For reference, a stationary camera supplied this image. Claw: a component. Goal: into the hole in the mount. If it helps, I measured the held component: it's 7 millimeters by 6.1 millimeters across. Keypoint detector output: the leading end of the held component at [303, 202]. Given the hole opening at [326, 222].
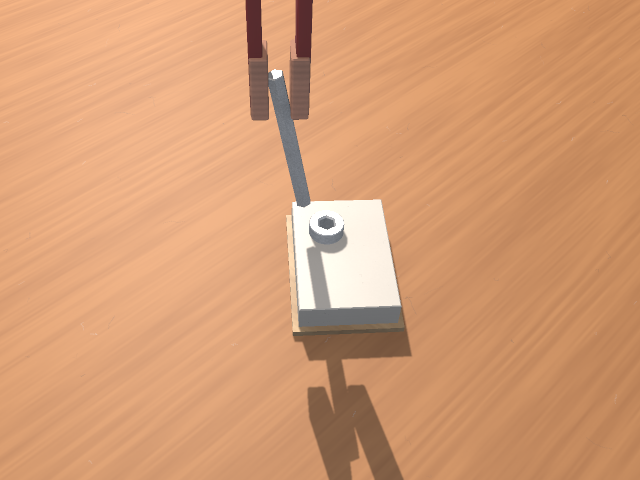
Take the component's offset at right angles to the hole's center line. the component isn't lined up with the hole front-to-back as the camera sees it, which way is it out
back, away from the camera
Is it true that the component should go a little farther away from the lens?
No
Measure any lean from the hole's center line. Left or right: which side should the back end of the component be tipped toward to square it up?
Right
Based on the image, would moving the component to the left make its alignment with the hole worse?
Yes
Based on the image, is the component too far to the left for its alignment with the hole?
Yes
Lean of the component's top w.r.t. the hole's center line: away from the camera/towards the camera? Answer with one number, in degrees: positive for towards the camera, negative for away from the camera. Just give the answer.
+1
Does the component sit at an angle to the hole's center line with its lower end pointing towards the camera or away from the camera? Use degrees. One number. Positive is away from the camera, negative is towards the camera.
+1
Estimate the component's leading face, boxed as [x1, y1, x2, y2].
[297, 198, 309, 207]
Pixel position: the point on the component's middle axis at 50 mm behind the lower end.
[284, 115]
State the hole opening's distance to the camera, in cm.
31.0 cm
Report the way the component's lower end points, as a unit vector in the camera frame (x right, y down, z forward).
[0.14, 0.64, 0.75]
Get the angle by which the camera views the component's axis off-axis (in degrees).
45 degrees
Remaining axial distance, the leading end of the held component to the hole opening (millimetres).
9.8 mm
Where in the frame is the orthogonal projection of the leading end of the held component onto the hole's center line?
[327, 207]
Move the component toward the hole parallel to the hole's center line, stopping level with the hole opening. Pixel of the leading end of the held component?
[303, 217]
